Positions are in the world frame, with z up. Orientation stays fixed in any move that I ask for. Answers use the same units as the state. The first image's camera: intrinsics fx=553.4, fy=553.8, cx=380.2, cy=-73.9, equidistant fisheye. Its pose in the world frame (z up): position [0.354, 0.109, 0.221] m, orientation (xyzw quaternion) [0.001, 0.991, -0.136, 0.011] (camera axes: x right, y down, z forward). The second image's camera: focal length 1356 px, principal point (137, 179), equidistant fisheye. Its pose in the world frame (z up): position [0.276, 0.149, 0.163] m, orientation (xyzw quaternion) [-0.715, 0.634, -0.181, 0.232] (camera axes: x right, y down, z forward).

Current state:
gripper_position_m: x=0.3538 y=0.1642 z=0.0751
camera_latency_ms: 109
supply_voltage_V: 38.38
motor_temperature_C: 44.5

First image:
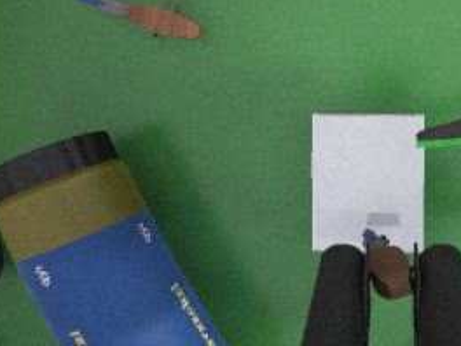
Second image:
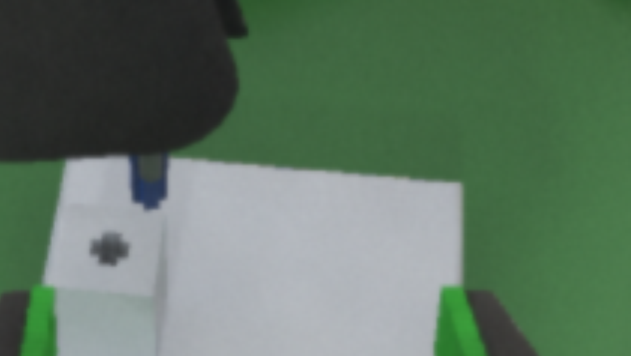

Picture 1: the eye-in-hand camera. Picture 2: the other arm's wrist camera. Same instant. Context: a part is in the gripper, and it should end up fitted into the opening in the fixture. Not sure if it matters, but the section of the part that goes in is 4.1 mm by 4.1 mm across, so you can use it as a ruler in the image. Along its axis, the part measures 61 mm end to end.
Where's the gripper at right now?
x=0.3538 y=0.1642 z=0.0751
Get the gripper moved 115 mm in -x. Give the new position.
x=0.2388 y=0.1642 z=0.0751
